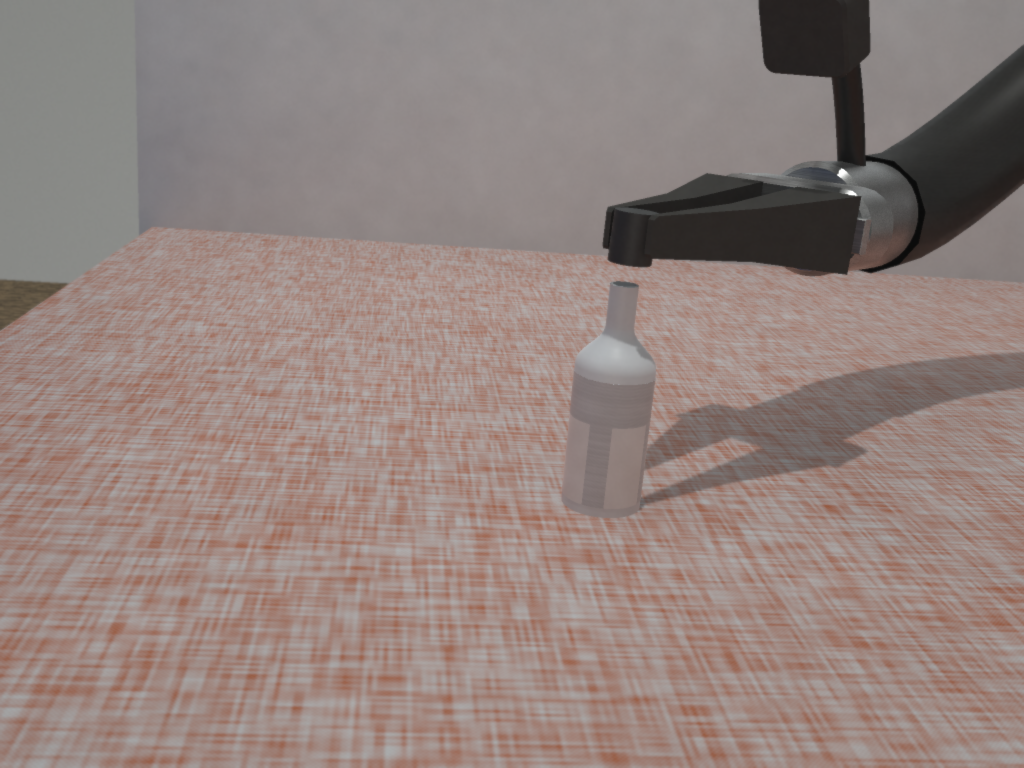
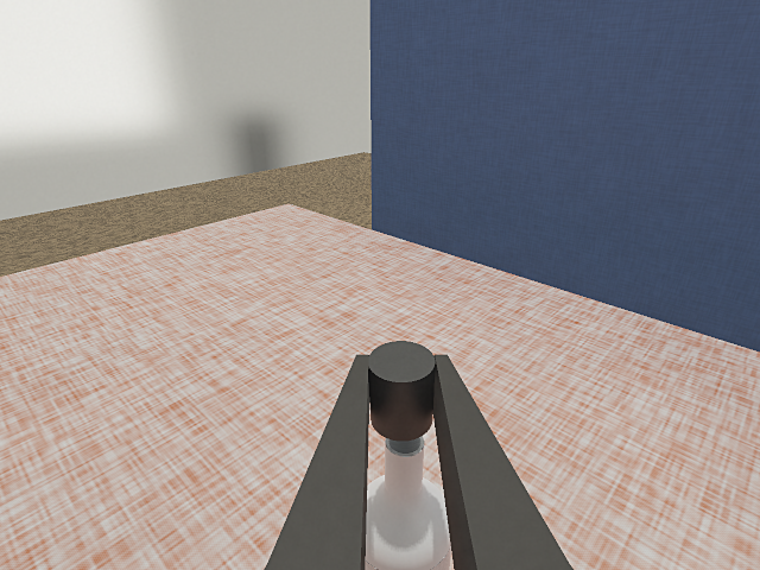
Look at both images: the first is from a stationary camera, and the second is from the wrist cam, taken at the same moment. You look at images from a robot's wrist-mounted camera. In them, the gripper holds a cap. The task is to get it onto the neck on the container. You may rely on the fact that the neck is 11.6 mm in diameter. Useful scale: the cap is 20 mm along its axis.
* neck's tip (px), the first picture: (624, 284)
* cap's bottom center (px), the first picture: (629, 262)
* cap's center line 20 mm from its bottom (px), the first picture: (637, 212)
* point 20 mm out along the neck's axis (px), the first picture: (630, 234)
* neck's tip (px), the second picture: (404, 441)
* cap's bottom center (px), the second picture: (401, 418)
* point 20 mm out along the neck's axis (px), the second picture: (406, 386)
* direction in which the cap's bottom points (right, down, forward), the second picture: [0.02, 0.88, 0.47]
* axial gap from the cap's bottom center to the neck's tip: 9 mm
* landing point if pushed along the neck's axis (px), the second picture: (400, 441)
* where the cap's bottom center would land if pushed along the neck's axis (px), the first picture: (626, 284)
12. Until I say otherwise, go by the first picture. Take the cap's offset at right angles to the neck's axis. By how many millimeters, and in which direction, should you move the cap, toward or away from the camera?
1 mm away from the camera
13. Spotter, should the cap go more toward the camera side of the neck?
No
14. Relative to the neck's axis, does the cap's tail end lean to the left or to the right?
right
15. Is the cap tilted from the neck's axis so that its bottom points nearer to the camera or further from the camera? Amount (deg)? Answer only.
nearer, 1°
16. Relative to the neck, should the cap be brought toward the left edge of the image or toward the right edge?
It should be brought toward the left edge.
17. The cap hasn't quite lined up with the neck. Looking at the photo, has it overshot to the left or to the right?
It has overshot to the right.
